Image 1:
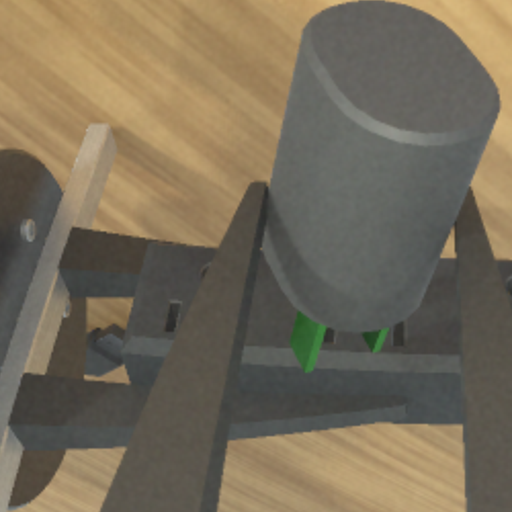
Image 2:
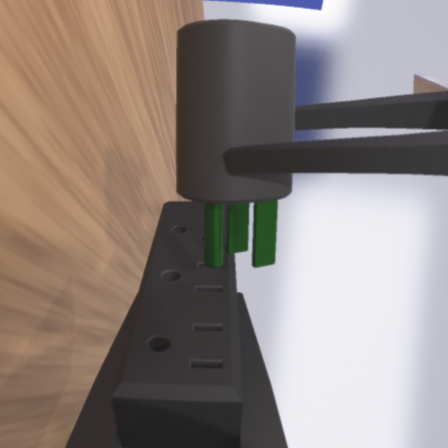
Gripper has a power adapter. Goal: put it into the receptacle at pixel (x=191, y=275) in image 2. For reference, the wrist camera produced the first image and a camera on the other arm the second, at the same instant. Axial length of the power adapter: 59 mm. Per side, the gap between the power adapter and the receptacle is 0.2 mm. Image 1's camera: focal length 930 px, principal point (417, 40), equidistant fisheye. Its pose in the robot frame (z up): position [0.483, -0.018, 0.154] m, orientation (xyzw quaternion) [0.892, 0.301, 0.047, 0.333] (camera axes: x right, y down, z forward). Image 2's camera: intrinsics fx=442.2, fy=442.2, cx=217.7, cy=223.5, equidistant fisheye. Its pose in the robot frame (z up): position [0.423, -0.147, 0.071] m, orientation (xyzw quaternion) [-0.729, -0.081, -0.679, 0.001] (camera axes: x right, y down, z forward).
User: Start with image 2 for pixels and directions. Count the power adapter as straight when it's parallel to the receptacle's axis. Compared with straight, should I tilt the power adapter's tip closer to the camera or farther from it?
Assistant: Farther from the camera.
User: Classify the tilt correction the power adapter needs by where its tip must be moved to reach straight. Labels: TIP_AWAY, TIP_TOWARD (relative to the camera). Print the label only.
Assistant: TIP_AWAY
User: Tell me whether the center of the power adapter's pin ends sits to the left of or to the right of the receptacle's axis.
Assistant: Right
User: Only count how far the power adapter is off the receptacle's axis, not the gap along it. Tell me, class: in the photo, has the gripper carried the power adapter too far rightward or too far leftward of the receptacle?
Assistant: It has carried it too far rightward.
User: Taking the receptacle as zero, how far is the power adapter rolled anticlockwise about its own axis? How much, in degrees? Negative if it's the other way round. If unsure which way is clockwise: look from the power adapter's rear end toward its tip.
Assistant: 29.3
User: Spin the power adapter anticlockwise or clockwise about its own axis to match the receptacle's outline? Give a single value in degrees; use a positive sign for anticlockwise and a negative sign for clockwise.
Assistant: -29.3
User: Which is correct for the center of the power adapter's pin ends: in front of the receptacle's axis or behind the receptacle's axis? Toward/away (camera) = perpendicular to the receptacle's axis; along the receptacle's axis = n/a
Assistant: In front
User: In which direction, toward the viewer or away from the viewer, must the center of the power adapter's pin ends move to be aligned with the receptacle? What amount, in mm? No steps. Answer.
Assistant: Away, 7 mm
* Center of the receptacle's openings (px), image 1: (365, 306)
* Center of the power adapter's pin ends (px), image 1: (321, 325)
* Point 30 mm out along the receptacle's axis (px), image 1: (367, 195)
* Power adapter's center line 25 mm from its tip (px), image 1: (350, 231)
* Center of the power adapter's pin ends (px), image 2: (233, 261)
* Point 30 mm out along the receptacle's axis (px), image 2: (191, 174)
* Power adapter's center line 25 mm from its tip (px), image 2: (235, 165)
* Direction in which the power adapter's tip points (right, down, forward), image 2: [-0.01, 0.97, 0.24]
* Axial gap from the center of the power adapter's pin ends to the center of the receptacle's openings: 9 mm
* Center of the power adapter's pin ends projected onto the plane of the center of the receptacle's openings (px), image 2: (231, 290)
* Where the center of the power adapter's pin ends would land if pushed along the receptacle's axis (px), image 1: (323, 353)
